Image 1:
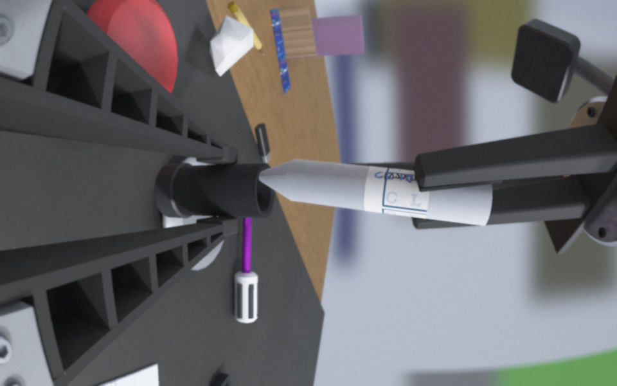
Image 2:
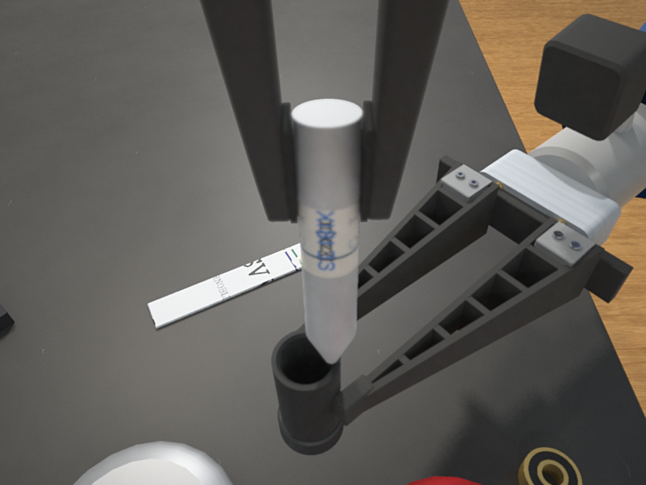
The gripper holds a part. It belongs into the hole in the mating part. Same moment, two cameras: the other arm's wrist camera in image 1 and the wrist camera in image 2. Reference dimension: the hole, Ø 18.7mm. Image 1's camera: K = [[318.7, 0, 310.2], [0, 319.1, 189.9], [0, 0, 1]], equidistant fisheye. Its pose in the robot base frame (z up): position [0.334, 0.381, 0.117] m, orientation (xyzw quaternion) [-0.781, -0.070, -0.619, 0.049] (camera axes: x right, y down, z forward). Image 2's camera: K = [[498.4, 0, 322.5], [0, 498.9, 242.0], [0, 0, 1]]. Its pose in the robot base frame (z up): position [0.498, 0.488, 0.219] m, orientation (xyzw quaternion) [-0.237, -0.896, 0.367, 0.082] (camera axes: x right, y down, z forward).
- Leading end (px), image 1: (261, 176)
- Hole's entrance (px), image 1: (265, 190)
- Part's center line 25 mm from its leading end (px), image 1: (318, 182)
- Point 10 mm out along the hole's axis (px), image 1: (287, 190)
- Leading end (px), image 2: (331, 358)
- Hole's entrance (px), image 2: (305, 358)
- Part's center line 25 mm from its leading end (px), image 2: (330, 307)
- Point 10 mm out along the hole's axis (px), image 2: (304, 342)
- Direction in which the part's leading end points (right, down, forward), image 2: [0.02, 0.79, 0.61]
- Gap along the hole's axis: 0.5 mm
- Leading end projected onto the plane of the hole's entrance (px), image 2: (331, 359)
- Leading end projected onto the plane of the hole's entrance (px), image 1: (260, 176)

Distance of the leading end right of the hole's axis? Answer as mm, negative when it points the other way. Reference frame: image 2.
+8.8

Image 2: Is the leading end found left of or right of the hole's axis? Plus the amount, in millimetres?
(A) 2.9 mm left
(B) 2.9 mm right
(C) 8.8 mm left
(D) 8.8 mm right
D

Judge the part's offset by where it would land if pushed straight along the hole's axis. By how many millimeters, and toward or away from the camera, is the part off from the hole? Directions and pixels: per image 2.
1.0 mm toward the camera.

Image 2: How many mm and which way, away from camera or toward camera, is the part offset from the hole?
1.0 mm toward the camera.

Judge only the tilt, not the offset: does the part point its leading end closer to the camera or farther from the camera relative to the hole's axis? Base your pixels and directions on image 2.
Closer

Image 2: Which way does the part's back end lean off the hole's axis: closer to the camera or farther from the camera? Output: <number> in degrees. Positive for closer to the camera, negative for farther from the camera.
-9
